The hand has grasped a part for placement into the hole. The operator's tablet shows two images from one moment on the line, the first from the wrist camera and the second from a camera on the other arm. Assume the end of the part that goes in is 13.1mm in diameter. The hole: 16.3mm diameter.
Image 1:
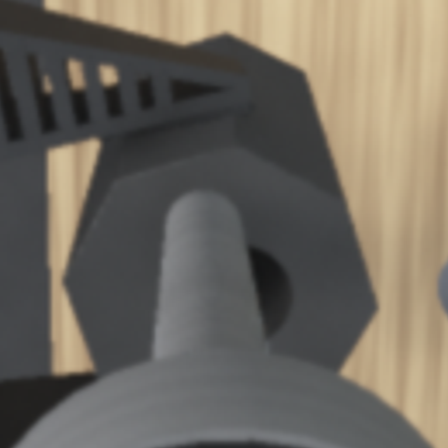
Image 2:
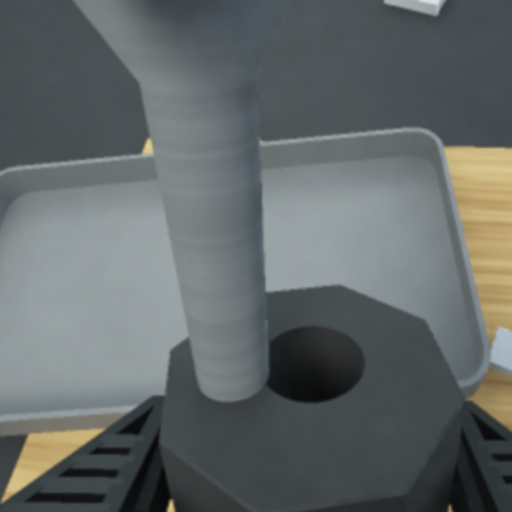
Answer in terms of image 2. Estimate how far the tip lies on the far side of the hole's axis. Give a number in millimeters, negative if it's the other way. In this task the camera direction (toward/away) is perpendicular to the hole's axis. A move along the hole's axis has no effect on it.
-1
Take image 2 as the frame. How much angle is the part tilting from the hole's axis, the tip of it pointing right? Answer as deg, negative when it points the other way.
0
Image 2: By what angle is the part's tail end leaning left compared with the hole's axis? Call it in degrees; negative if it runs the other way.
0
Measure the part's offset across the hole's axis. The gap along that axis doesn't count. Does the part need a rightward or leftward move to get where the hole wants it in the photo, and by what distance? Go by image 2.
Rightward, 12 mm
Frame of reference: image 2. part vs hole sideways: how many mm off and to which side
12 mm, left
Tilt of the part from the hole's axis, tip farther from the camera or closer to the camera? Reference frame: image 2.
closer
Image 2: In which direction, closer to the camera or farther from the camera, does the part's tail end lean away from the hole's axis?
farther
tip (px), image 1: (203, 225)
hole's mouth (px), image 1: (235, 296)
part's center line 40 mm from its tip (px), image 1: (212, 381)
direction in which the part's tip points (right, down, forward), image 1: [-0.01, -0.23, 0.97]
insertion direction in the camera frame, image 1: [0.01, -0.24, 0.97]
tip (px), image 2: (233, 374)
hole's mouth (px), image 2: (311, 361)
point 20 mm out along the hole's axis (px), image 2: (309, 252)
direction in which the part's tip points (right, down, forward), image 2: [0.02, 0.90, 0.44]
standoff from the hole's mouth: 0 mm
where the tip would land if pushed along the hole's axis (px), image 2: (233, 376)
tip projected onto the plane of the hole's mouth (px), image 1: (203, 224)
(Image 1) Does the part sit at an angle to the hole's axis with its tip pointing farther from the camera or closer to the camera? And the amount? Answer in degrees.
0 deg
